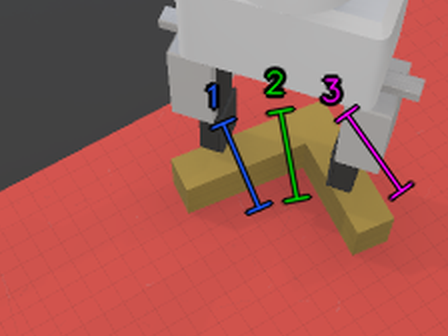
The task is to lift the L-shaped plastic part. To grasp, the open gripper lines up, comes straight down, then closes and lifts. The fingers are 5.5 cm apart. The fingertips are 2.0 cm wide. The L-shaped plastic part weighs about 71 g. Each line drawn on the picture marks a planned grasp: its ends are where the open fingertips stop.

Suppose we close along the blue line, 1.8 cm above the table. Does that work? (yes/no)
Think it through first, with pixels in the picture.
Open fingertips: [223, 123] and [259, 207]
Way in: clear.
The fingers overlap it by 0.8 cm from their tips.
Width at the pads: 2.2 cm
Once gripped, the pads press on it head-on.
Weight: about 71 g
Center of mass: [291, 170], 2.9 cm horizontally from the middle of where it's gripped
The pads can hold that.
Answer: yes
